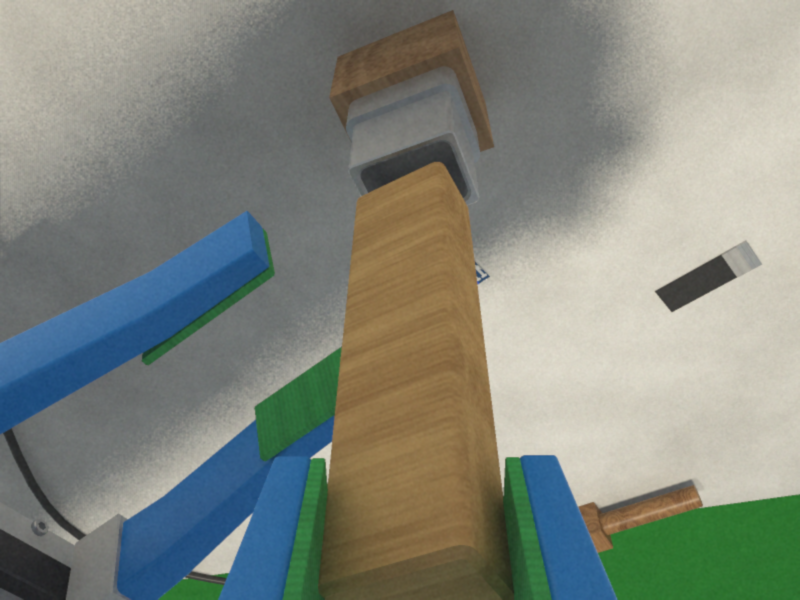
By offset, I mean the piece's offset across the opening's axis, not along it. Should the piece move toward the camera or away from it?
away

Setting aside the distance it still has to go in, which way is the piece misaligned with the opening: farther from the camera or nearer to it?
Nearer

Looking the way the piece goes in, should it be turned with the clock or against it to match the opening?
With it

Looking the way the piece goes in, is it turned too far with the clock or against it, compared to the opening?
Against it

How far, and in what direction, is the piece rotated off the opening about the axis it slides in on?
6 degrees counterclockwise

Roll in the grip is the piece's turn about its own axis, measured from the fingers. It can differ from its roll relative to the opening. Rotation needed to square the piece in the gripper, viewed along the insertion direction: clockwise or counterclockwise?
Clockwise

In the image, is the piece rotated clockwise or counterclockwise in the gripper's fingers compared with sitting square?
counterclockwise
